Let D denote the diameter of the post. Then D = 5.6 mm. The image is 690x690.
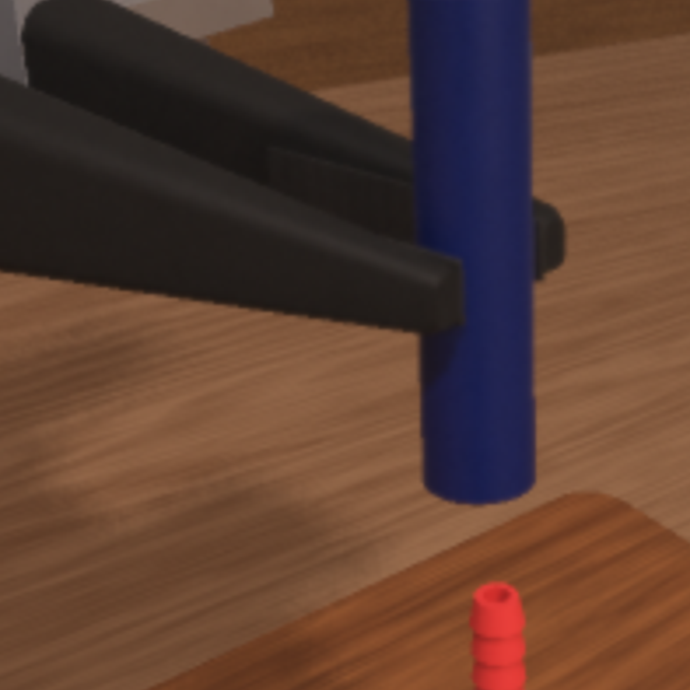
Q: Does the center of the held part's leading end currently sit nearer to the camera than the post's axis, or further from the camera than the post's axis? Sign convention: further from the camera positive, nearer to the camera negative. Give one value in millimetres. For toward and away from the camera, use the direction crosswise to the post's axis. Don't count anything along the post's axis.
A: 3.2

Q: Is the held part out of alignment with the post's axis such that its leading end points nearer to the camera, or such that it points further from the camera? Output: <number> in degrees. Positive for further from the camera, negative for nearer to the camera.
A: -6

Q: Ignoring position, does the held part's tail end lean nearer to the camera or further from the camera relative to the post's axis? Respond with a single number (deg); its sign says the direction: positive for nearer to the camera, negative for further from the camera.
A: -6

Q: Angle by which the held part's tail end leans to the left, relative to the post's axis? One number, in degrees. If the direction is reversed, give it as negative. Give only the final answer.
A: -1

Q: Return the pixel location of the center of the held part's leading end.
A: (479, 482)

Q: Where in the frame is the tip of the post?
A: (496, 595)

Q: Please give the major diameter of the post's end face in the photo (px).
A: 44 px

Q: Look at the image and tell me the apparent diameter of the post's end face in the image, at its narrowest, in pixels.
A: 25 px

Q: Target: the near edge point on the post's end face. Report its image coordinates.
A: (497, 607)

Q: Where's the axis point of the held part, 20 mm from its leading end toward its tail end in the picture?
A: (475, 288)

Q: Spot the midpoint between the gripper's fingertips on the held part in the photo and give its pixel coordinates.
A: (503, 272)

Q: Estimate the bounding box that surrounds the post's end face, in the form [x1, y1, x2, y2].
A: [474, 583, 518, 607]

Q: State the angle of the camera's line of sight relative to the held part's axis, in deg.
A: 66°

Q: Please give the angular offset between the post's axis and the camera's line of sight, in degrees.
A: 56°

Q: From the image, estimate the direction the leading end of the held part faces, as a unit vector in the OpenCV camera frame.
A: [0.03, 0.96, 0.29]

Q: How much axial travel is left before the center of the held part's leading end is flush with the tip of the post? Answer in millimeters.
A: 11.0 mm

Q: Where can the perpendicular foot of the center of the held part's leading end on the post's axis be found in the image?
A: (493, 498)

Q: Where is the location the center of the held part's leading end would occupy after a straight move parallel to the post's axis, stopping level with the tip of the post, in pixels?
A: (482, 577)
